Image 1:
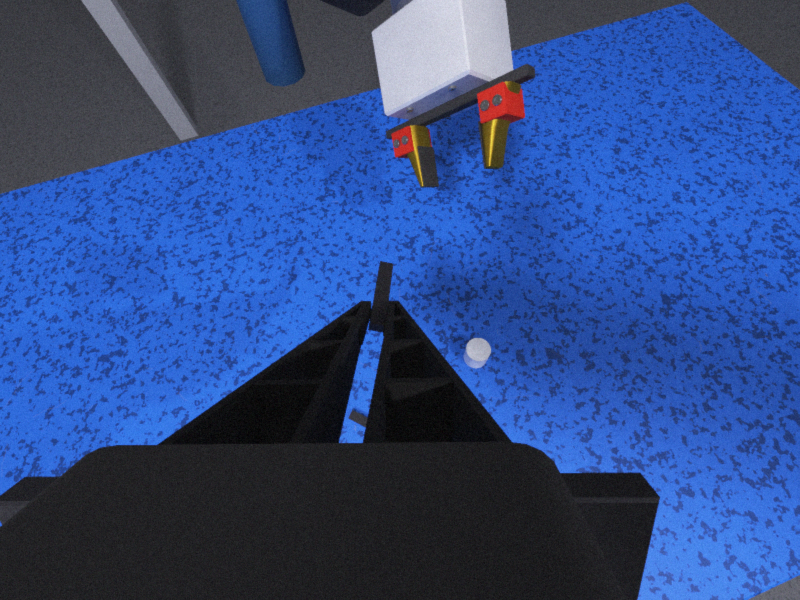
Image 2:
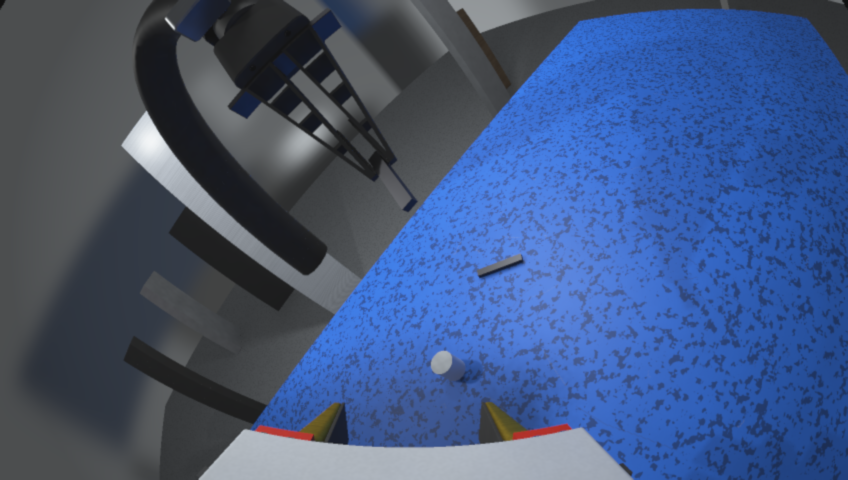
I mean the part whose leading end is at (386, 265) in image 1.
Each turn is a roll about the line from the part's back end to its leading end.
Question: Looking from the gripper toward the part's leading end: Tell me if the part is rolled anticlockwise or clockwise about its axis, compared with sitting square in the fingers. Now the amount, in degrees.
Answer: 13 degrees clockwise
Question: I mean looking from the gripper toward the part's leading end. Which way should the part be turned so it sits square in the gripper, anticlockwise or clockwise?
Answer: anticlockwise
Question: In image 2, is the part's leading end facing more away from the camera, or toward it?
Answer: toward
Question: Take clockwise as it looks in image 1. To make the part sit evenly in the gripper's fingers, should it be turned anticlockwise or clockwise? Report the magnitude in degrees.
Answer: 13 degrees anticlockwise
